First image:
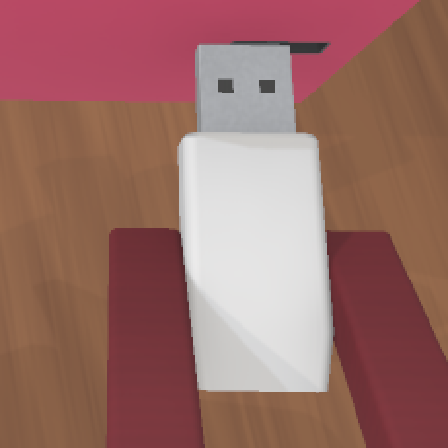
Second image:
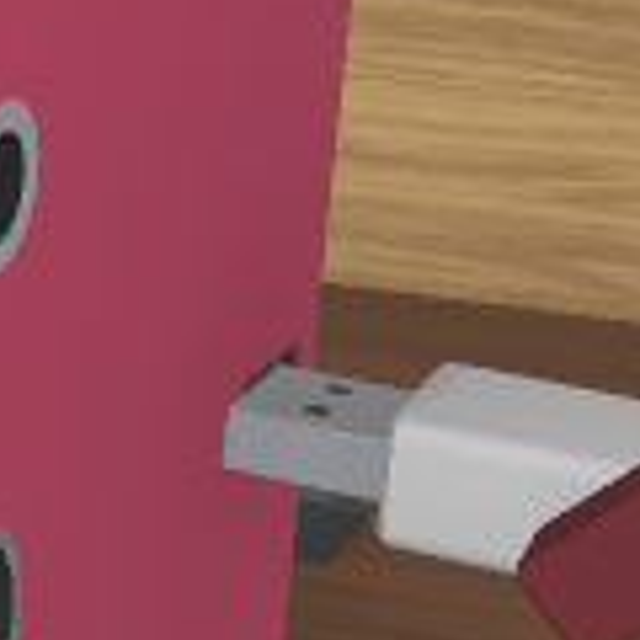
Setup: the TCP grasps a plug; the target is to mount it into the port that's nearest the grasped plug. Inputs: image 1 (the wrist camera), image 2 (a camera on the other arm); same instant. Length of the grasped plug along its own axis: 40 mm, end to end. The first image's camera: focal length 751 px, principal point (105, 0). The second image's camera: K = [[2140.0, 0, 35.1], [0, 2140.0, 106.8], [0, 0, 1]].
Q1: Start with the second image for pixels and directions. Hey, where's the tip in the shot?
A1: (250, 413)

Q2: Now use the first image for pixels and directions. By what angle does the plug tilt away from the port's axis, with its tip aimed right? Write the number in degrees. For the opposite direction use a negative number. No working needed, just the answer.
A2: 0

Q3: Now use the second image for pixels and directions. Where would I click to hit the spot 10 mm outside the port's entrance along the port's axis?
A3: (398, 423)

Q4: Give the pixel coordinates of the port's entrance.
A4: (268, 395)

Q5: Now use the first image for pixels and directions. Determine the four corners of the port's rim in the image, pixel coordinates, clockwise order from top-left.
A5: (233, 41), (328, 42), (319, 52), (227, 51)

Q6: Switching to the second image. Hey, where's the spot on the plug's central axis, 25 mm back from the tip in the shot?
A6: (595, 487)

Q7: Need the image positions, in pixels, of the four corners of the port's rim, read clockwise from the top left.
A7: (245, 386), (296, 344), (290, 403), (238, 449)

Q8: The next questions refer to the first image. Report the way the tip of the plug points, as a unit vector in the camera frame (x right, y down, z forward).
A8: [0.01, -0.94, 0.34]

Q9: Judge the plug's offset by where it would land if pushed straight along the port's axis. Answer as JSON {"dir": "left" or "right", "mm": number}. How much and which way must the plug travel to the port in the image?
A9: {"dir": "right", "mm": 4.7}

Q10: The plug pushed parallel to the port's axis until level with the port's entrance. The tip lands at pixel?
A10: (241, 46)

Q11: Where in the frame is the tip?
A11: (241, 48)

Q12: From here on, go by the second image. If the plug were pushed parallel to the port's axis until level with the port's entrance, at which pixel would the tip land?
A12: (248, 413)

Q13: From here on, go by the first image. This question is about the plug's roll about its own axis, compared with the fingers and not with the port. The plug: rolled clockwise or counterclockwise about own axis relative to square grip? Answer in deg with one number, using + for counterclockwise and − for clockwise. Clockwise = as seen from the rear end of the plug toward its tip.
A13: 0

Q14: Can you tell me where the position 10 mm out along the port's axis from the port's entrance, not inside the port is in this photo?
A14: (282, 122)

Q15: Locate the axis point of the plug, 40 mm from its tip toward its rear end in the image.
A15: (257, 383)

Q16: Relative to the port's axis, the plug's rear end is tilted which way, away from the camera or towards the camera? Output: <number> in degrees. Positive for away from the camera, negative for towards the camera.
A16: 0

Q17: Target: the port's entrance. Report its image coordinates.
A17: (277, 47)
